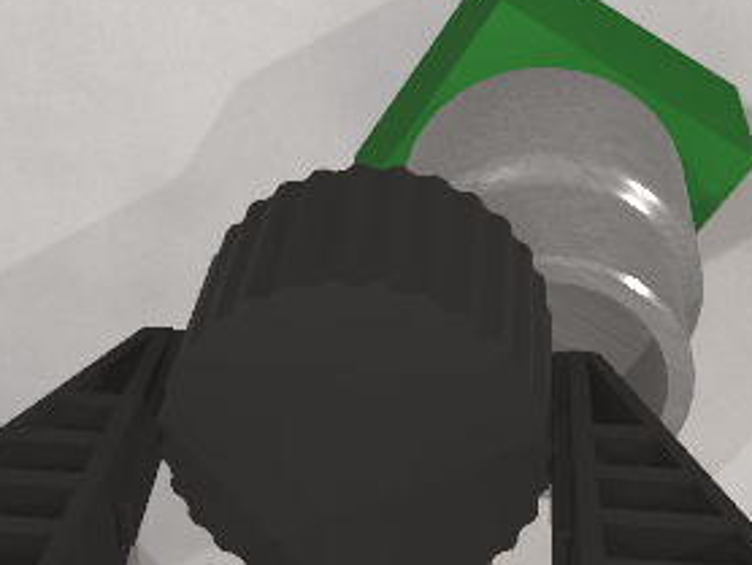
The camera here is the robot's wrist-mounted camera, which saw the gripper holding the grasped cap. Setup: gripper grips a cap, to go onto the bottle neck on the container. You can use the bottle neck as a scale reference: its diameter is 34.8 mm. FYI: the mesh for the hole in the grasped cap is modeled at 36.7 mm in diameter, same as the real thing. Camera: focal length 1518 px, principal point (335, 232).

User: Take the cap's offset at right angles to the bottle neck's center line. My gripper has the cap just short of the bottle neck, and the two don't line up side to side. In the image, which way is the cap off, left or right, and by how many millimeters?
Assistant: Left, 20.4 mm
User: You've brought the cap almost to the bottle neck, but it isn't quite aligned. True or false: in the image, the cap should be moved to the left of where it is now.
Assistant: False
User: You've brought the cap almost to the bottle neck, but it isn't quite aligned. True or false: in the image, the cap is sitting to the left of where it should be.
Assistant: True
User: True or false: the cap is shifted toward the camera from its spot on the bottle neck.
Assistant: True
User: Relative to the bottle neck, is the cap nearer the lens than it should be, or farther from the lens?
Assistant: Nearer
